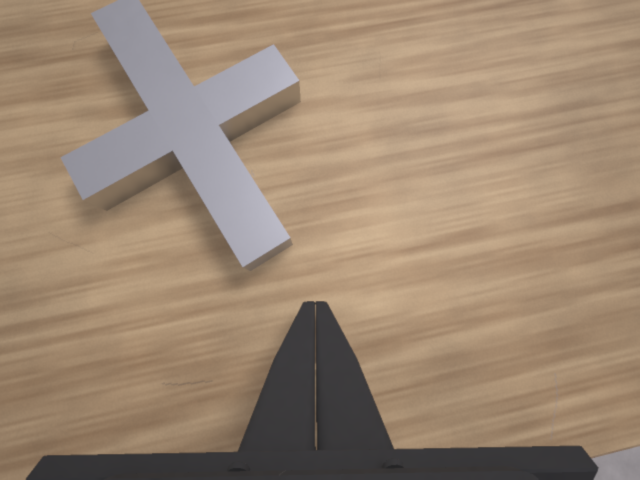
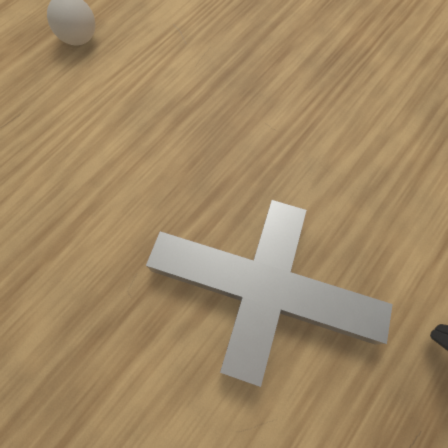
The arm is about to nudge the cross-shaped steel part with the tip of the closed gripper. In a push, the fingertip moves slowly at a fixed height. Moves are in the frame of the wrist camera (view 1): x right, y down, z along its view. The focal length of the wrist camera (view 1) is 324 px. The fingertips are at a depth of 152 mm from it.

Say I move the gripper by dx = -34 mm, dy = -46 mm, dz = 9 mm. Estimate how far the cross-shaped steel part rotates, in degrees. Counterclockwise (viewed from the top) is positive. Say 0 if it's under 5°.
0

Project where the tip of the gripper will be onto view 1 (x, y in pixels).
[246, 208]

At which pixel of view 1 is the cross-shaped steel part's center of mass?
[190, 127]
